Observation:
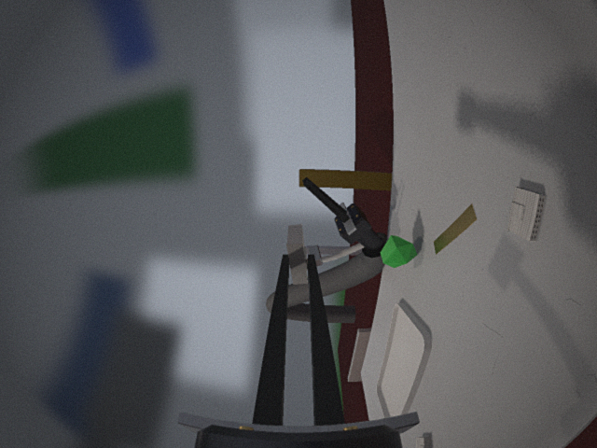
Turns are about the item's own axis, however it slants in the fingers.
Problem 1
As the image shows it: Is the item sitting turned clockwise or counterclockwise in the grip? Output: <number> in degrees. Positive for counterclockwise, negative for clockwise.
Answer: +6

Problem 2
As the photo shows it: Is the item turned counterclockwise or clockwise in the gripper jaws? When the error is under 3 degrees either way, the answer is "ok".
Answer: Counterclockwise

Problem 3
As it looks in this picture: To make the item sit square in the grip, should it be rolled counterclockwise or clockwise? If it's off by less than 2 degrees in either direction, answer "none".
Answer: Clockwise
